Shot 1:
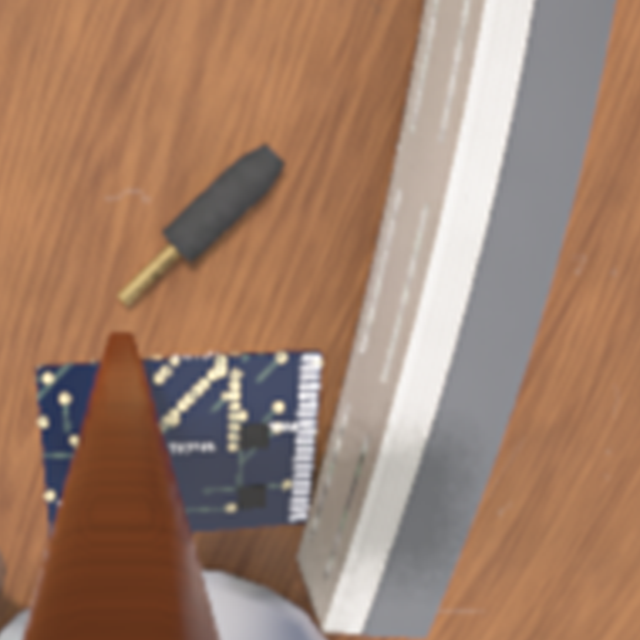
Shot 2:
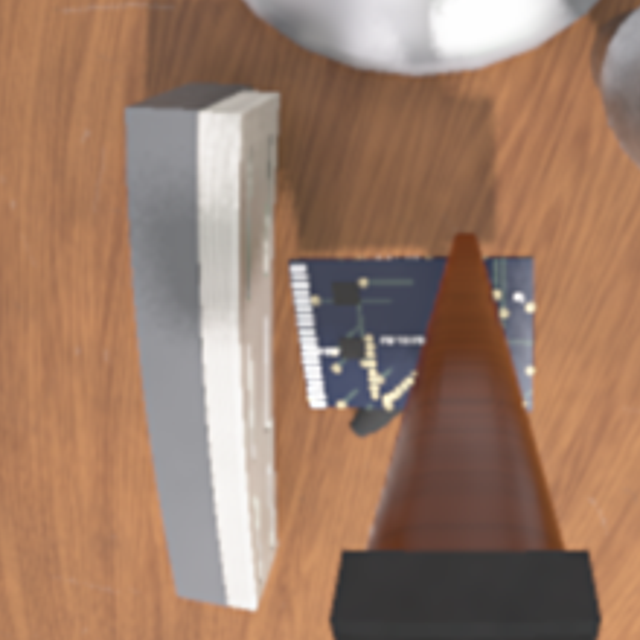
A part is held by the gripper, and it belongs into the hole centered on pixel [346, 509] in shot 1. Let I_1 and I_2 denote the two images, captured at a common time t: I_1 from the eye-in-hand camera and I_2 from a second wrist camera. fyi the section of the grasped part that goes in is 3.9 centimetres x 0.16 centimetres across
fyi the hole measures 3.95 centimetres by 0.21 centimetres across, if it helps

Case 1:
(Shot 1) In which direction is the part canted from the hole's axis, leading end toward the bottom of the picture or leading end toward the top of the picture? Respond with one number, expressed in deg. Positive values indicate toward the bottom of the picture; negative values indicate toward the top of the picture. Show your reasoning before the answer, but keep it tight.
Leading end at (314, 440)
50 mm back along its center line: (69, 456)
If it were straight, that would be at (70, 413)
The difference has a component of 43.1 px toward the bottom of the picture
At about 5.09 px/mm, that's 43.1 / 5.09 = 8.5 mm
Its tail end leans asin(8.5 / 50) = 10° that way, so its leading end points toward the top of the picture
Answer: -10
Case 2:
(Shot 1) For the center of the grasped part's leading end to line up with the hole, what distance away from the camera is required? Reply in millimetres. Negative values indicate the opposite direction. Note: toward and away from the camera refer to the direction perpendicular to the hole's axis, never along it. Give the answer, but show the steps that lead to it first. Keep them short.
Shot 1: leading end at (314, 440), hole at (346, 509)
Shot 2: leading end at (300, 335), hole at (249, 226)
Let g be the gap along the axis, d the offset away from shot 1's camera, and s the offset downward in shot 1
s ≈ -14.2 mm
In shot 1 it looks 8.0 mm out along the axis: 0.93 g + 0.35 d + 0.01 s = 8.0
In shot 2 it looks 24.5 mm across the axis (down is positive): -0.74 d - 0.67 s = 24.5
Solving: g = 16.4 mm, d = -20.3 mm
Answer: 20.3
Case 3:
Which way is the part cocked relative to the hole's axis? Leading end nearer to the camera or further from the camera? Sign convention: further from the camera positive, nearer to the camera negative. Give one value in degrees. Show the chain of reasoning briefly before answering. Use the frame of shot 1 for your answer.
If it were straight, the part would be seen about 72° from end-on
It's seen about 73° from end-on
Its tail end leans 73 - 72 = 1° further from the camera, so its leading end points nearer to the camera
Answer: -1
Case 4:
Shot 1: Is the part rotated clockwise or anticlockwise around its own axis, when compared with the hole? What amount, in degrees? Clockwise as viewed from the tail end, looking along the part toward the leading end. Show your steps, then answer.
Across its leading end, its midline runs from (306, 520) to (320, 351)
Matched to the hole, that would run from (306, 520) to (320, 351)
So it's rolled about 0°
Answer: 0°
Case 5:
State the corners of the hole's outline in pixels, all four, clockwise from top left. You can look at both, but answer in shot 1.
(367, 432), (369, 436), (326, 580), (324, 575)
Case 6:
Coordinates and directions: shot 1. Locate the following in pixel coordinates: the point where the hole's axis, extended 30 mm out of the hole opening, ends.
(222, 497)
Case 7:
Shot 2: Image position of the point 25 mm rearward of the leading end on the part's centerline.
(402, 336)
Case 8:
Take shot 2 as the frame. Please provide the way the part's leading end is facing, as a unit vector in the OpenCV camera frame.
[-1.00, -0.01, 0.09]
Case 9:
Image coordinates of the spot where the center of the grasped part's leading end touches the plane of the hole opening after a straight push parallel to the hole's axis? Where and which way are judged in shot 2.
(235, 327)
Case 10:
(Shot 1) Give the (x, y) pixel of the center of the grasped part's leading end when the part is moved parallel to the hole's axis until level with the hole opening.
(386, 449)
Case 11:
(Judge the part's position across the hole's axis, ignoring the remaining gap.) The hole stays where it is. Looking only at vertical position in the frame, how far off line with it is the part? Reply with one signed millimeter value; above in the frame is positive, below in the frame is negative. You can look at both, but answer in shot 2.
-24.7 mm
